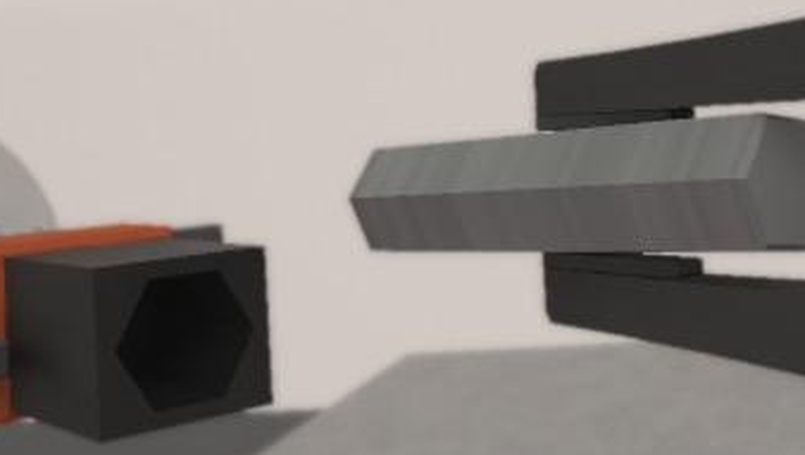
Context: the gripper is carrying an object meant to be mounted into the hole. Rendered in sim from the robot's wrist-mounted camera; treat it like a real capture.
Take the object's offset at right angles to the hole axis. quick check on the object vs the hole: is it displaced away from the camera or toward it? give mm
away from the camera, 23 mm

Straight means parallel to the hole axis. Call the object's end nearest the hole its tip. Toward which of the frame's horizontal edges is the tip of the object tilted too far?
Toward the bottom edge

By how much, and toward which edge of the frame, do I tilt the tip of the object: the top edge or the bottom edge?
2.4° toward the top edge

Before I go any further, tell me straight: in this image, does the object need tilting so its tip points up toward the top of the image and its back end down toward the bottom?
Yes

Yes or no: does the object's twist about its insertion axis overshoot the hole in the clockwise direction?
Yes

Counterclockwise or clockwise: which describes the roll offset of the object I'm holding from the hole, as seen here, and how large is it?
Clockwise, 7.8°.

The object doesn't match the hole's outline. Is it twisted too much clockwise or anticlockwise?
clockwise

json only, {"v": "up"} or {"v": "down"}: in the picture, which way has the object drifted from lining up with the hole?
{"v": "up"}

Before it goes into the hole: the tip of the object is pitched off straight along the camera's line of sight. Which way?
Toward the lens
